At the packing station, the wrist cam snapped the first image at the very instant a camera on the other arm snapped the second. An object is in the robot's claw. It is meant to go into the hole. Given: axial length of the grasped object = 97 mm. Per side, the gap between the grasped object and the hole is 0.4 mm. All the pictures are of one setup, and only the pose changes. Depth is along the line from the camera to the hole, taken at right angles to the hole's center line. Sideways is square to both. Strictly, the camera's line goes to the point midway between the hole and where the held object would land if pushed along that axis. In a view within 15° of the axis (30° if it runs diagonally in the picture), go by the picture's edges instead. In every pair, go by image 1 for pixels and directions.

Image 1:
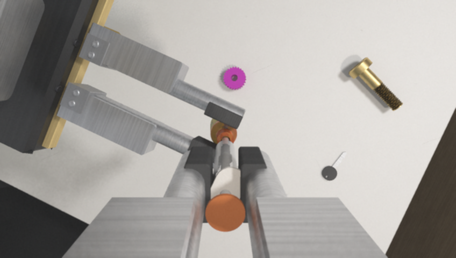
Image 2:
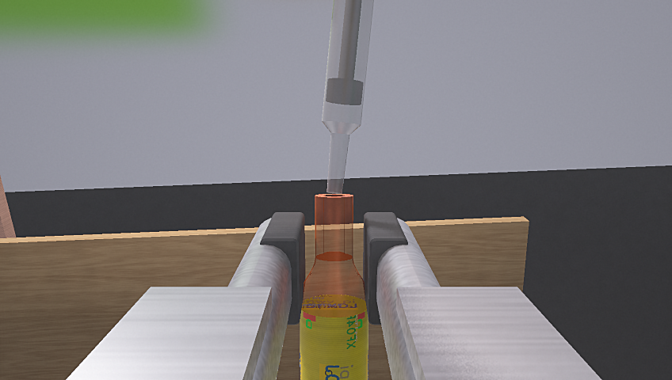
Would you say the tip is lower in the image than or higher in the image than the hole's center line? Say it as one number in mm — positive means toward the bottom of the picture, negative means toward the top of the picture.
0.0
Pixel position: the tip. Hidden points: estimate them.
x=225, y=140
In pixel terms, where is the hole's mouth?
x=225, y=140
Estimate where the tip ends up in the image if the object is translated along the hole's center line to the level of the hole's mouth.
x=225, y=140
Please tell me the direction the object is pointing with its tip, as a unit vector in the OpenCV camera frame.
[-0.01, -0.22, 0.98]

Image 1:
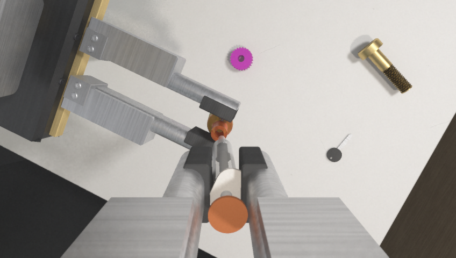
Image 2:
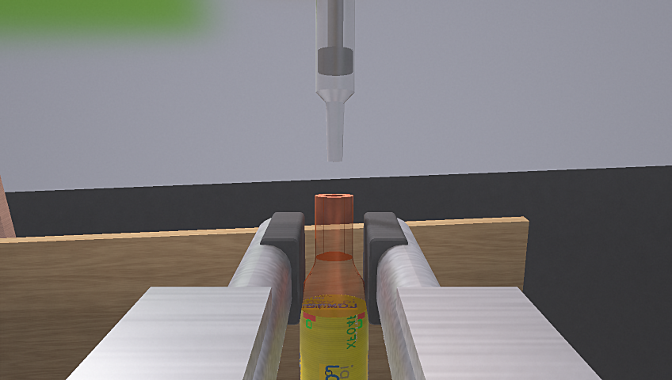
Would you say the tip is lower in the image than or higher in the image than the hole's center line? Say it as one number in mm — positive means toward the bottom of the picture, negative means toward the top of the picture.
+1.1
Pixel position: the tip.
x=221, y=138
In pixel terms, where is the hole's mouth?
x=219, y=133
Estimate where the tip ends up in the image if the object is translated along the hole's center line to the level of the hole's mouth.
x=221, y=135
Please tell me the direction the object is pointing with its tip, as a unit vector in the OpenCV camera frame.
[-0.04, -0.24, 0.97]

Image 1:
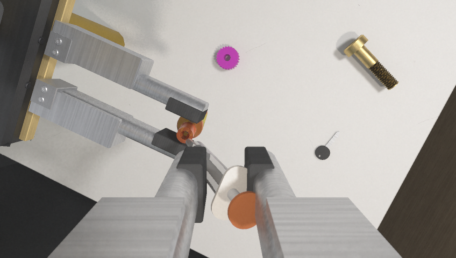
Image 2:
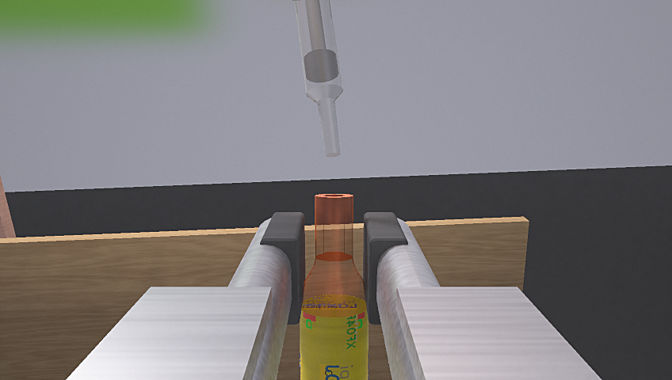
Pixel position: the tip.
x=188, y=141
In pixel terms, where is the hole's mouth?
x=184, y=135
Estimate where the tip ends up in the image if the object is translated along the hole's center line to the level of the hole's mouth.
x=191, y=137
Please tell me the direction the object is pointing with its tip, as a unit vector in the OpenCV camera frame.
[-0.32, -0.21, 0.92]
